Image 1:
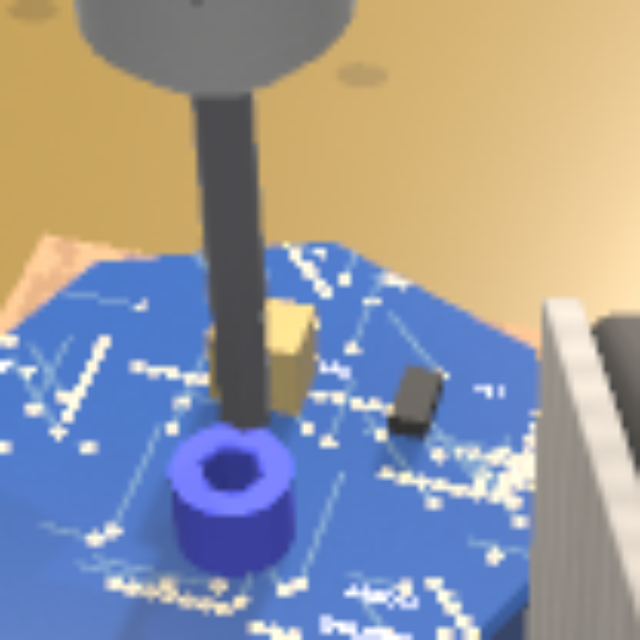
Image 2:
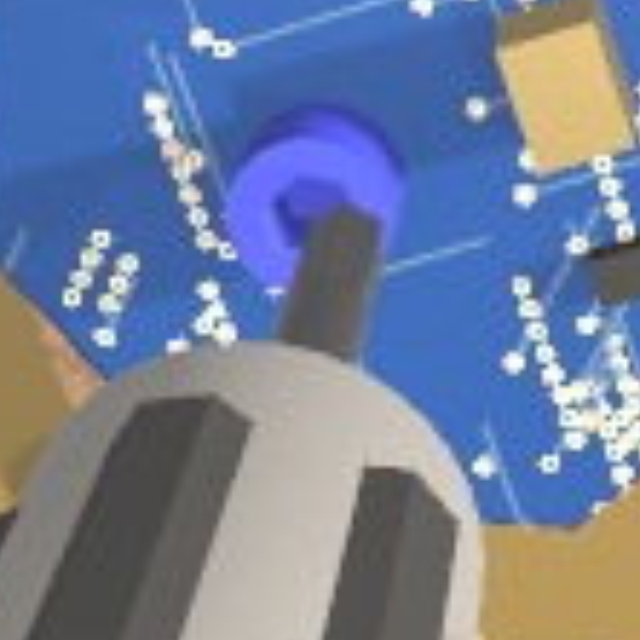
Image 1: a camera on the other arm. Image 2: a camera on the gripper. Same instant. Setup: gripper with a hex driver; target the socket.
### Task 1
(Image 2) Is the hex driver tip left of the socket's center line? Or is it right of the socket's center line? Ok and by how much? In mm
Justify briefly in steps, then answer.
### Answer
Tip at (348, 238), socket at (309, 219)
Gap along the axis ≈ 3.0 mm
Pushed straight in, it lands at (354, 216)
Its miss has a component of 42.5 px right
Scale that way ≈ 20.72 px/mm
Offset = 42.5 / 20.72 = 2.1 mm
Final answer: 2.1 mm right
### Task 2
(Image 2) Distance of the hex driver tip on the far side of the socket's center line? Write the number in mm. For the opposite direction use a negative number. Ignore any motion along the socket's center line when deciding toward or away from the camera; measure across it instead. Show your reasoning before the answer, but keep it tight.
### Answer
Image 2: tip at (348, 238), socket at (309, 219)
Image 1: tip at (246, 415), socket at (231, 469)
Let g be the gap along the axis, d the offset away from image 2's camera, and s the offset to the right in image 2
s ≈ 2.1 mm
In image 2 it looks 0.3 mm out along the axis: 0.37 g + 0.93 d - 0.02 s = 0.3
In image 1 it looks 3.4 mm out along the axis: 0.7 g - 0.59 d + 0.41 s = 3.4
Solving: g = 2.9 mm, d = -0.8 mm
Final answer: -0.8
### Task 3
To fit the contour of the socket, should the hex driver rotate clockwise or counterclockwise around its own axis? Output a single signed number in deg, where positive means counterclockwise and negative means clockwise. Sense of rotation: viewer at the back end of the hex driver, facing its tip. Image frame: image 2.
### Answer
18
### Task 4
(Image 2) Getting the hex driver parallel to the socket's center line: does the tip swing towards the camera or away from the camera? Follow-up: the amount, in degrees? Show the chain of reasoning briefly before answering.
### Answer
Tip at (348, 238)
30 mm back along its center line: (265, 511)
If it were straight, that would be at (268, 520)
The difference has a component of 8.1 px towards the camera
At about 23.89 px/mm, that's 8.1 / 23.89 = 0.3 mm
Its back end leans asin(0.3 / 30) = 1° that way, so its tip points away from the camera
Final answer: 1 degree towards
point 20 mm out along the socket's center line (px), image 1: (216, 238)
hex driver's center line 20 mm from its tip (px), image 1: (228, 180)
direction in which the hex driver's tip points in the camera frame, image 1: [0.08, 0.86, 0.50]
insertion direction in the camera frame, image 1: [0.07, 0.86, 0.50]
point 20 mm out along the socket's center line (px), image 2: (255, 386)
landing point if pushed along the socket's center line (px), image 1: (248, 447)
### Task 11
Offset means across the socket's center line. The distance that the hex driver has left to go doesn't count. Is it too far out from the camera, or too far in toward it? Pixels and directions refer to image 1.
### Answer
Too far out from the camera, 1.8 mm.
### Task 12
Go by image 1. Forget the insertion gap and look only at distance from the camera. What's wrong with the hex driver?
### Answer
Too far from the camera.
